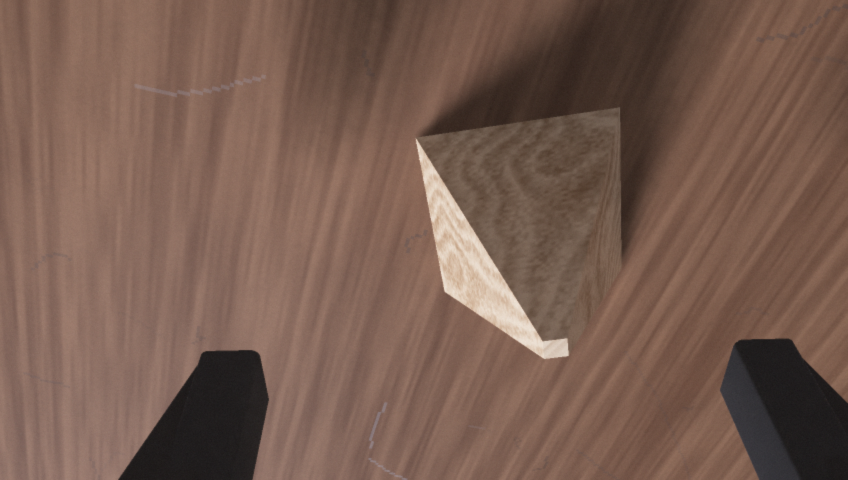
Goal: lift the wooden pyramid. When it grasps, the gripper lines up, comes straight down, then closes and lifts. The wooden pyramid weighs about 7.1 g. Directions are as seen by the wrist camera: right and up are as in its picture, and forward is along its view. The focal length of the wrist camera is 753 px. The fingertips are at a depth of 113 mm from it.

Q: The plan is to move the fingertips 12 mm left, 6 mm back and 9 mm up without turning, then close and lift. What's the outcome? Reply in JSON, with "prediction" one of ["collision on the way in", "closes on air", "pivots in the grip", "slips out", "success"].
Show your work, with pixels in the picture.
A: Open fingertips: (172, 316) and (656, 306)
Their height above the table: 22 mm
Way in: clear.
The fingers overlap it by 11 mm from their tips.
Width at the pads: 11 mm
Once gripped, the pads press on it about 25° from head-on.
Weight: about 7.1 g
Center of mass: (532, 239), 3 mm horizontally from the middle of where it's gripped
The pads can hold that.
Answer: {"prediction": "success"}

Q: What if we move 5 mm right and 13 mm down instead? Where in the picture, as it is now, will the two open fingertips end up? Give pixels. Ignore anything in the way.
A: (296, 462) and (756, 452)

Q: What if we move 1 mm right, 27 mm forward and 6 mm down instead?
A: (298, 382) and (670, 374)
